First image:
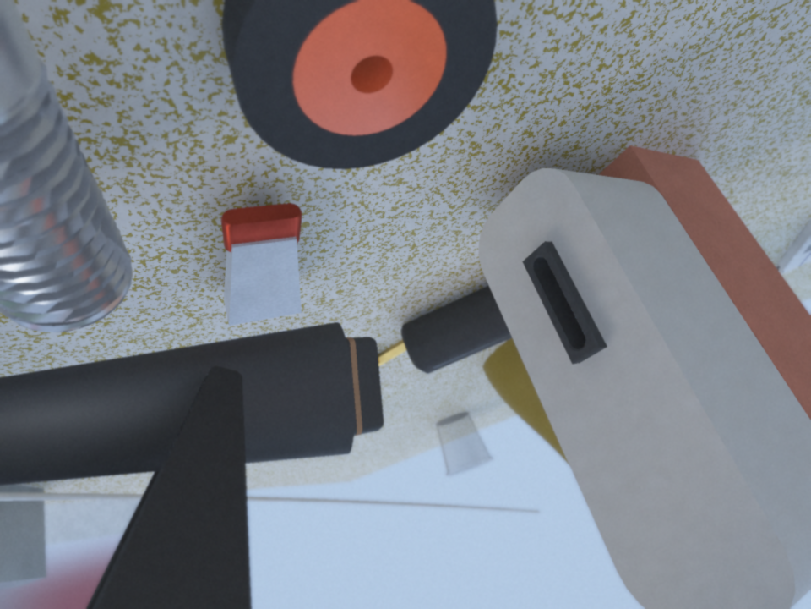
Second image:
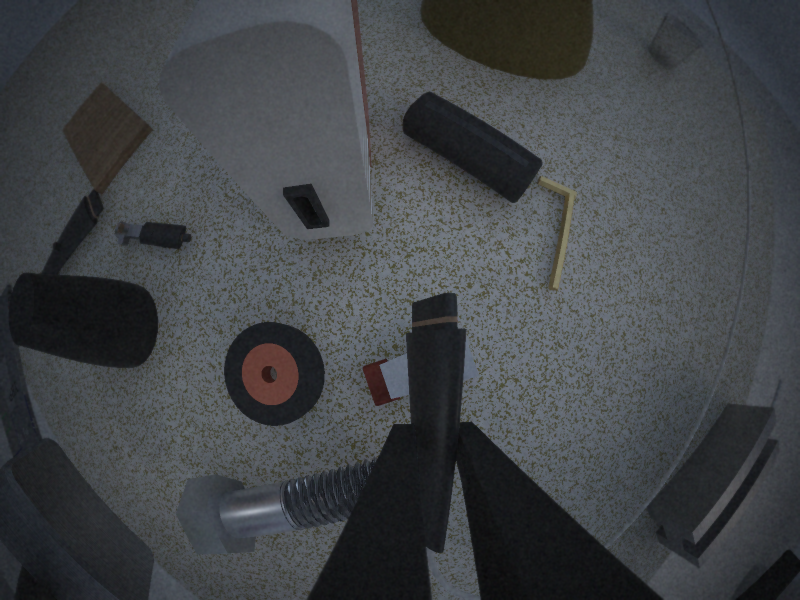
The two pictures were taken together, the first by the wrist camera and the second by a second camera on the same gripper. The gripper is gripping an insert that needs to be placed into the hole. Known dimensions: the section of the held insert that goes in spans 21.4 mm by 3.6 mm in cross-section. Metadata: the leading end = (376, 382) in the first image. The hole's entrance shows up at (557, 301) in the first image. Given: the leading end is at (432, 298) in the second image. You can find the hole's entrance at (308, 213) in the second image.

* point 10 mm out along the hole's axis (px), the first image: (523, 303)
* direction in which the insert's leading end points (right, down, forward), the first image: [0.79, -0.01, 0.61]
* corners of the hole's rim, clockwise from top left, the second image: (291, 198), (306, 196), (322, 225), (310, 227)
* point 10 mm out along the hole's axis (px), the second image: (308, 245)
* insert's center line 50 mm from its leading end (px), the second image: (431, 478)
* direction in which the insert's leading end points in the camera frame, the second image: [0.00, -0.99, 0.15]
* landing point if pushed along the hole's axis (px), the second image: (422, 202)
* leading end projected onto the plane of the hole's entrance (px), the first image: (470, 368)
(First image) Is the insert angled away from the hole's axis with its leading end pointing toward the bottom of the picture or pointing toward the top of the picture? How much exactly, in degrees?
down, 2 deg
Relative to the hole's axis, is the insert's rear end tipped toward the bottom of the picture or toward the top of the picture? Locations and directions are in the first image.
up
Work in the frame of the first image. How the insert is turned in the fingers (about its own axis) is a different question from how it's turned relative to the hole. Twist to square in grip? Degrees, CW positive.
-22°
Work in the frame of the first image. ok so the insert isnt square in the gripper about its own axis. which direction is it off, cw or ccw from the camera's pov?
cw
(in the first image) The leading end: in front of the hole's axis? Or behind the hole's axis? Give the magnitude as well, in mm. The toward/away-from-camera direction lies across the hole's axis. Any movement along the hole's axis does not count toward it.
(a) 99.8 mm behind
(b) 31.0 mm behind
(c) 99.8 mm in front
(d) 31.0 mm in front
b
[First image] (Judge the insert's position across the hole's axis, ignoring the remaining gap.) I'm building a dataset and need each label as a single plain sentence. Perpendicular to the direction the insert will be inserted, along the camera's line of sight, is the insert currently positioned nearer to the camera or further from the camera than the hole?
It is positioned further from the camera.
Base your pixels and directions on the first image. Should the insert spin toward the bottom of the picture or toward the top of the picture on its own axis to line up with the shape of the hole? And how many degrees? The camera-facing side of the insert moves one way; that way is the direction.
up, 22 deg
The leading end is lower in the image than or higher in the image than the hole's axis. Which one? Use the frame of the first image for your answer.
lower
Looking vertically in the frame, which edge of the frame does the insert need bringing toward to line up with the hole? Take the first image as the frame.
The top edge
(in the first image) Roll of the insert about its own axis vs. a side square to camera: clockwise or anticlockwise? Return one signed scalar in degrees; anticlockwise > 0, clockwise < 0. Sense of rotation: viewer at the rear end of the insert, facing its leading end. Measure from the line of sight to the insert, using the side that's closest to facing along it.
-3
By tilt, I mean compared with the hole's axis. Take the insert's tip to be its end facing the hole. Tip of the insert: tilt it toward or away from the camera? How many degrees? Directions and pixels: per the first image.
Toward, 4°
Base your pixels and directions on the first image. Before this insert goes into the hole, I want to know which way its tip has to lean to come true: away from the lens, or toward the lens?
Toward the lens
